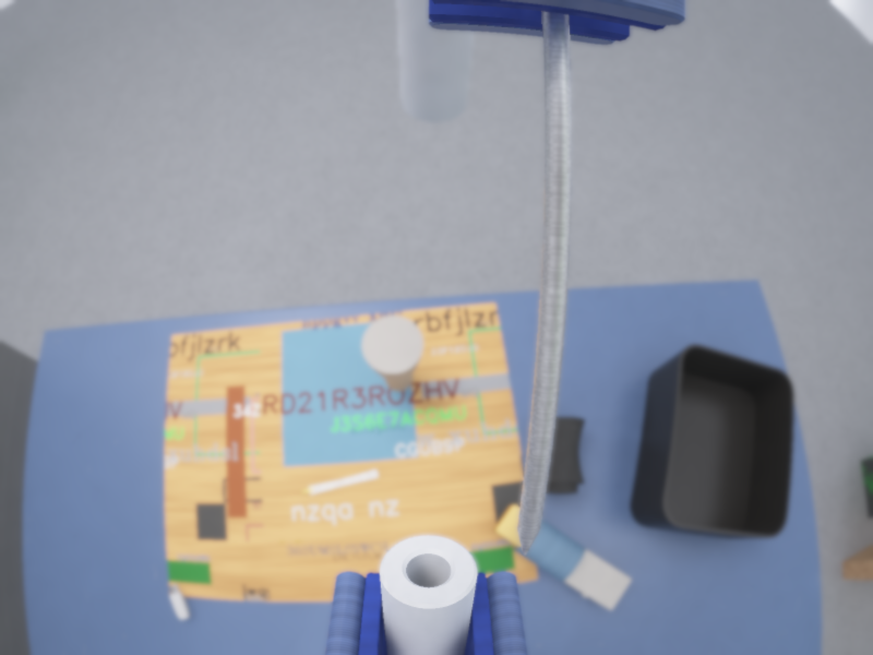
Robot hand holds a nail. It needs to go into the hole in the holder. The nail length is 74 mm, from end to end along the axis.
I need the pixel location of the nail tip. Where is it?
(524, 555)
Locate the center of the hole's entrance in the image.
(428, 567)
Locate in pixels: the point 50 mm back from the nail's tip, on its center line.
(556, 42)
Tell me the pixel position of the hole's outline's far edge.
(432, 551)
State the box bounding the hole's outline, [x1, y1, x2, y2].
[405, 551, 451, 585]
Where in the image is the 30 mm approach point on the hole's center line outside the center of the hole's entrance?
(435, 336)
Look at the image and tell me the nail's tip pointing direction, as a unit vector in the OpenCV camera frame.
[-0.02, 0.98, 0.20]
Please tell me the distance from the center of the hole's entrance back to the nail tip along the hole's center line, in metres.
0.006 m
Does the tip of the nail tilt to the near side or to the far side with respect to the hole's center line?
Near side
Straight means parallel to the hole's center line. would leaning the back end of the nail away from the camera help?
no
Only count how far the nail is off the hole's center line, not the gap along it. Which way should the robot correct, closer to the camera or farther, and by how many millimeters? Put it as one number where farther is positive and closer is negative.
+2 mm
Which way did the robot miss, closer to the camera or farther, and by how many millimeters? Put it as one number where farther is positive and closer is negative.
-2 mm
